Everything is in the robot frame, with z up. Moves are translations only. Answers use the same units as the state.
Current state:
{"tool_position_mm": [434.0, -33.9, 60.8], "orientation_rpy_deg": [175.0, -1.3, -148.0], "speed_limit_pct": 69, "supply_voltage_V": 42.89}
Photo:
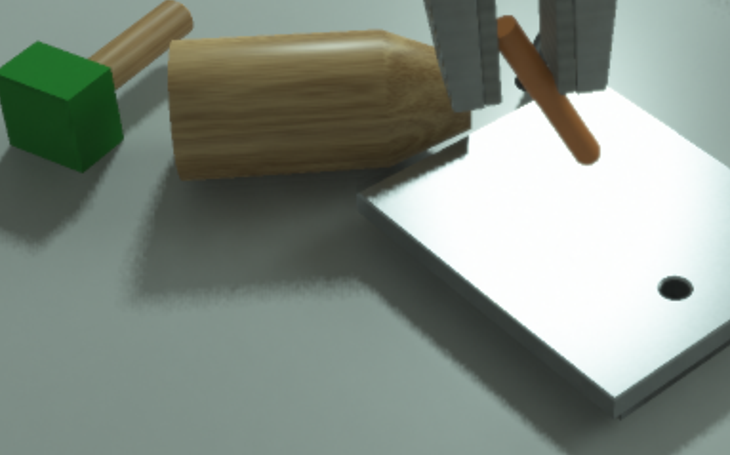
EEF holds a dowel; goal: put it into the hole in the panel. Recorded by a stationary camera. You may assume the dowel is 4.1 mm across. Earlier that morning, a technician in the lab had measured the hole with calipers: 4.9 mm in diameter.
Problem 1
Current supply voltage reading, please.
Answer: 42.89 V
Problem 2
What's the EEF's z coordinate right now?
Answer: 60.8
